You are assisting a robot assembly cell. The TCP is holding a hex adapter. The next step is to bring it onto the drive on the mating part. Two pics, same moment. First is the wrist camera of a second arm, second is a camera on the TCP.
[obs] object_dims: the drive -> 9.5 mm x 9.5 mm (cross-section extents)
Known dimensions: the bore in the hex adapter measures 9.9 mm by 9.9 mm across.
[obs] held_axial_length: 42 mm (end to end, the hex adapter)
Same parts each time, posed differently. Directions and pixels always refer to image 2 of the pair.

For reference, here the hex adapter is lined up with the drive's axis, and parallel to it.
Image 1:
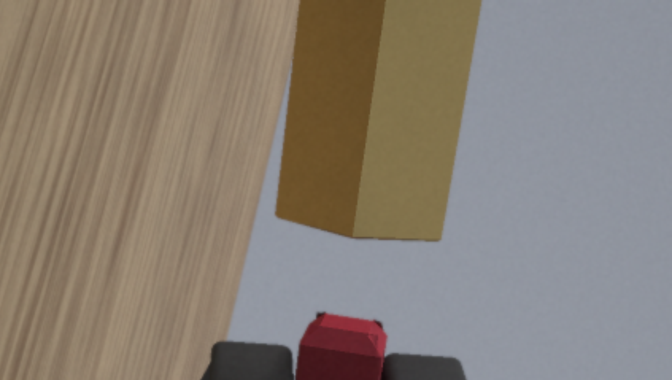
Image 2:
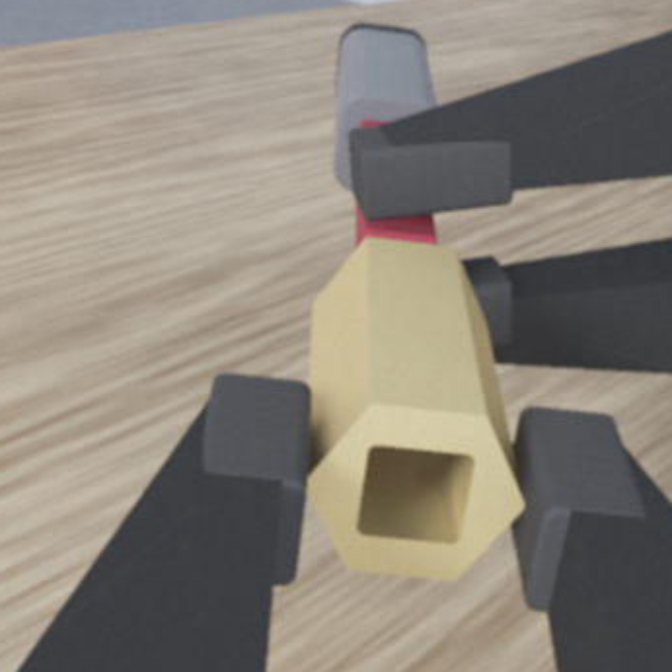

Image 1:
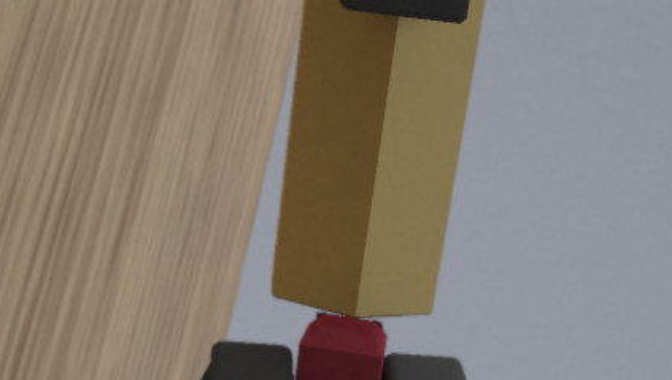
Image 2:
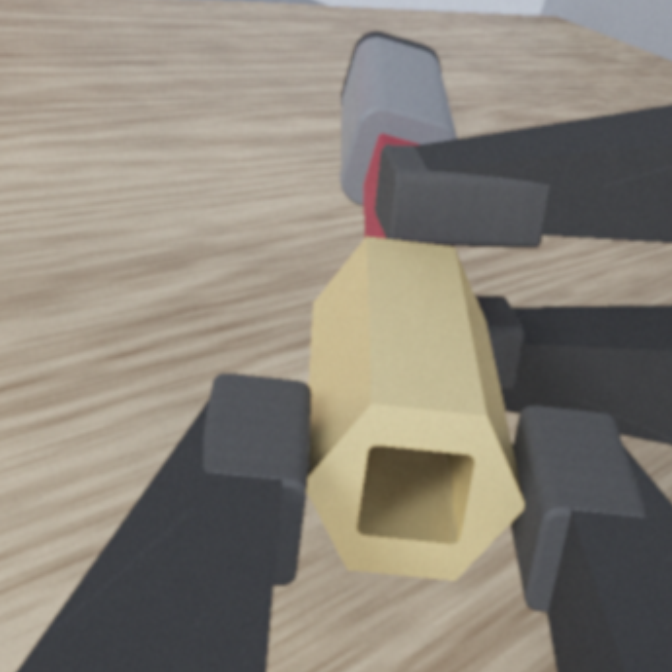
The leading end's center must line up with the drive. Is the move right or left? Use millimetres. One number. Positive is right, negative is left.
1.8
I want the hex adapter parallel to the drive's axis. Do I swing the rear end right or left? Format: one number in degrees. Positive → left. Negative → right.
0
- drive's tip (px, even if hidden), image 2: (413, 302)
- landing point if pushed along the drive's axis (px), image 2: (399, 301)

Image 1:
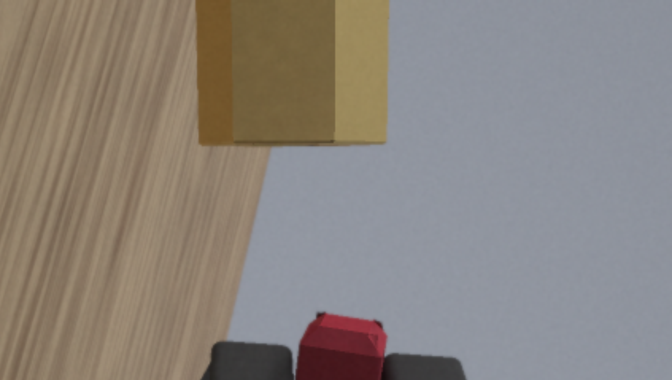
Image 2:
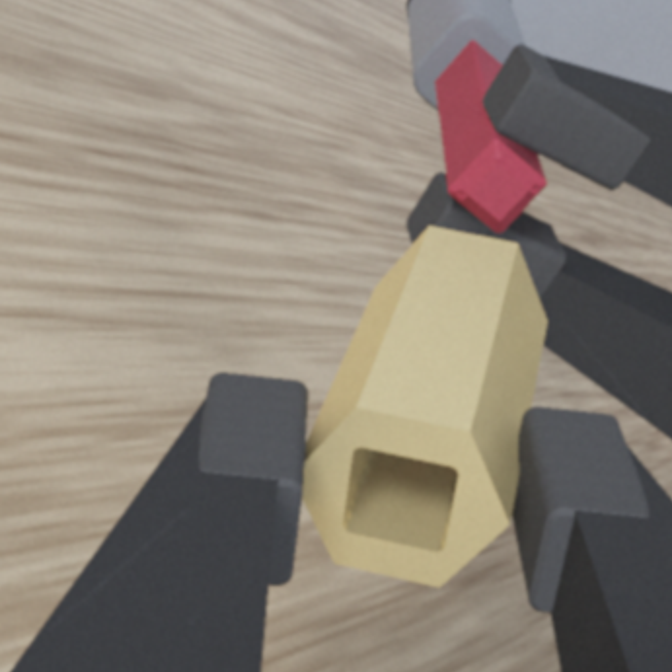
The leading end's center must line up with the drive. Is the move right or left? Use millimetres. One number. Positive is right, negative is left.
6.8
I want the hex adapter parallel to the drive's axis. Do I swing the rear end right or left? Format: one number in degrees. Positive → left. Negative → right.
-11
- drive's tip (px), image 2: (498, 192)
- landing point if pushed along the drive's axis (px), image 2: (453, 241)
